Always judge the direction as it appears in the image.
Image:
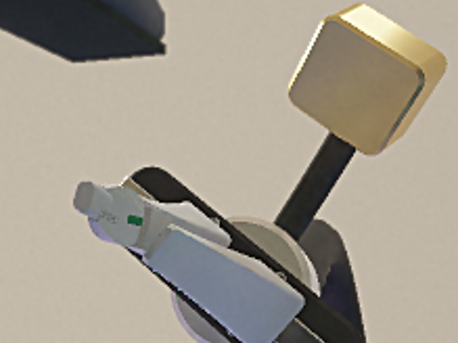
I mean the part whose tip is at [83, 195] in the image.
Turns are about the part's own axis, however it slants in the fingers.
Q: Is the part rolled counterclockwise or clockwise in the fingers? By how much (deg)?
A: 26 deg counterclockwise

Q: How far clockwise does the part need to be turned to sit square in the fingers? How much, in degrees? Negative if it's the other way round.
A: 26
